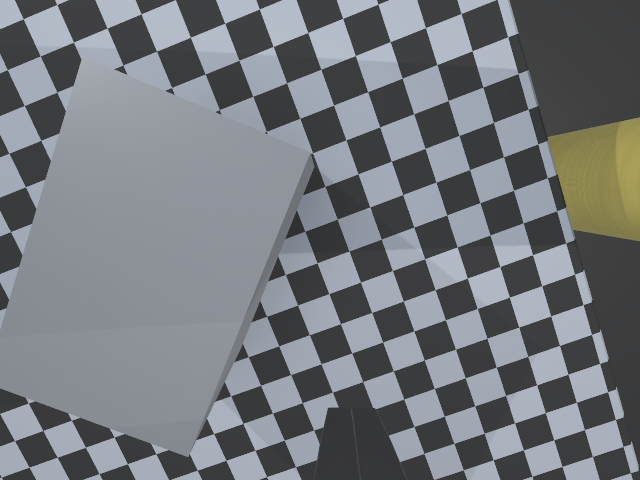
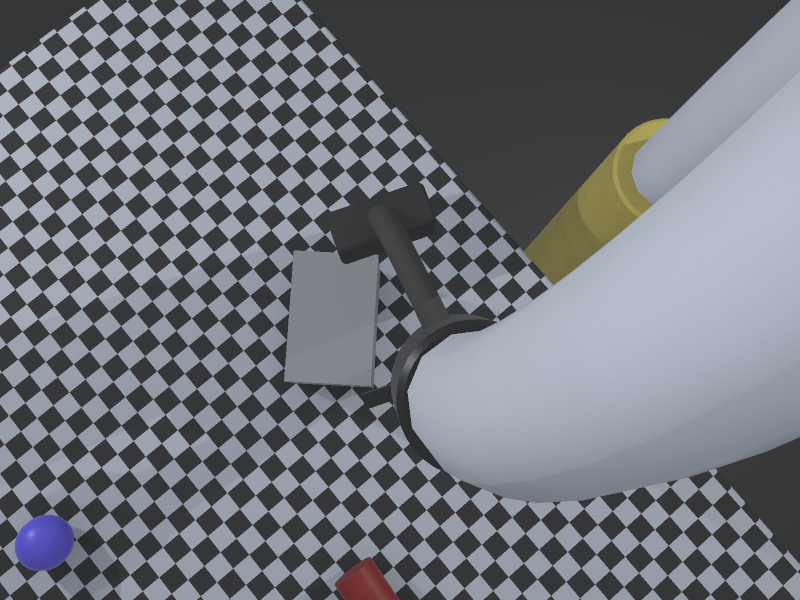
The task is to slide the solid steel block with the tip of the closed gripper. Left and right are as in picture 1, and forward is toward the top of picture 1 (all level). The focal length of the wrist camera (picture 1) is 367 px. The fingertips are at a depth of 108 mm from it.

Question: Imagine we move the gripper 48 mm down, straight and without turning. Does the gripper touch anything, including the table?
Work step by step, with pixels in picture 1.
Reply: Path of the gripper's tip: (350, 424) to (340, 350)
Height above the table: 64 mm to 16 mm
Nothing is in the way.
Answer: No

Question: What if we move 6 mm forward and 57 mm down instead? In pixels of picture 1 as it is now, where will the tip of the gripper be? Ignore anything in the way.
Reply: (340, 329)
